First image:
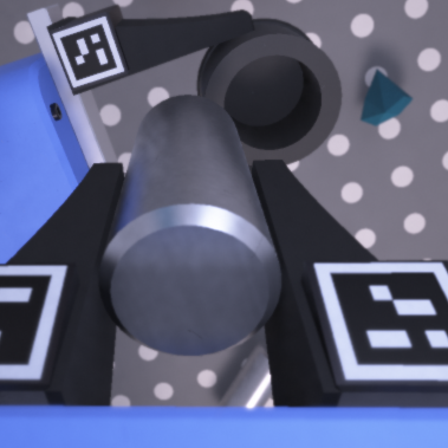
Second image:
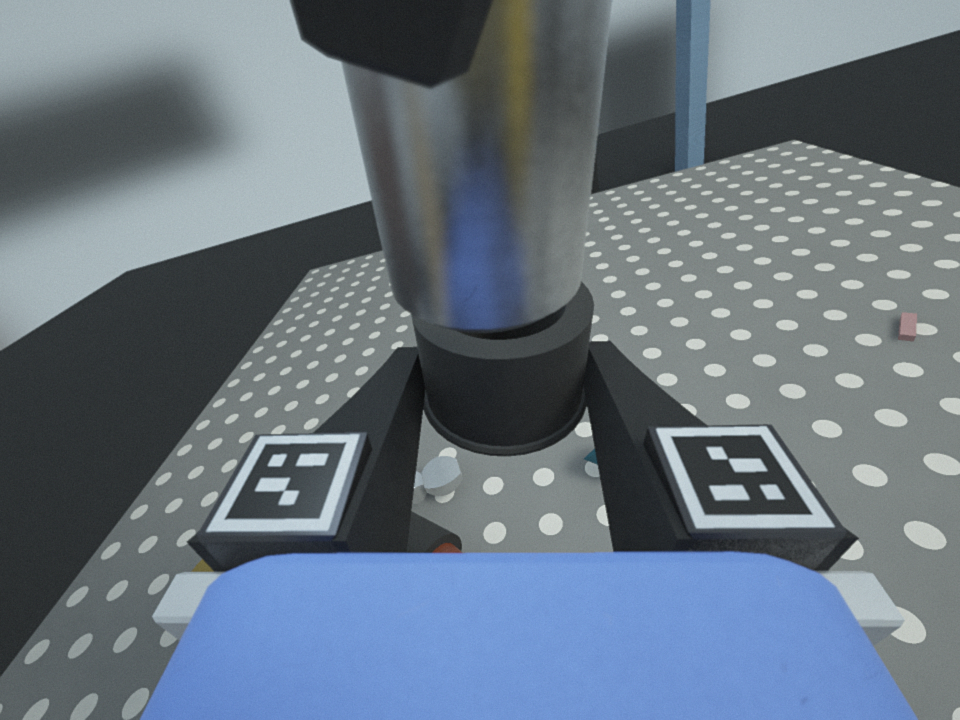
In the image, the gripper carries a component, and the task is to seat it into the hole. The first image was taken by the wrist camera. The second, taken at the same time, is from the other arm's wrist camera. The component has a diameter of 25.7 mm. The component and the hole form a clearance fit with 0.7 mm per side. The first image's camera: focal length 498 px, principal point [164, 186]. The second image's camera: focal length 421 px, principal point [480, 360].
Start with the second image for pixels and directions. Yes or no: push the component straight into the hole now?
No. Shift the component 2.5 mm right and 24.4 mm away from the camera. Then guide it straight in.
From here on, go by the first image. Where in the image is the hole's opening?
[272, 104]
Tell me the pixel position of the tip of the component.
[187, 142]
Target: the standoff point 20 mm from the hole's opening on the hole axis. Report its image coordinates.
[285, 125]
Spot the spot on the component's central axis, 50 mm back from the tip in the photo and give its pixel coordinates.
[188, 243]
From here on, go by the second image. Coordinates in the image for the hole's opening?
[501, 300]
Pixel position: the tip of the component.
[485, 286]
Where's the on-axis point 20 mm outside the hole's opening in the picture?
[498, 206]
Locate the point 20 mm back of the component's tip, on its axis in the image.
[477, 126]
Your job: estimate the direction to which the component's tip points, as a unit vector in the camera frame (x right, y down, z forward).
[0.06, 0.76, 0.65]
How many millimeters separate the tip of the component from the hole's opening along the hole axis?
18.0 mm
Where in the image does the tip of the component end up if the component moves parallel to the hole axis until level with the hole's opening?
[490, 380]
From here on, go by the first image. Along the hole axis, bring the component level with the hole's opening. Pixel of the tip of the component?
[186, 122]
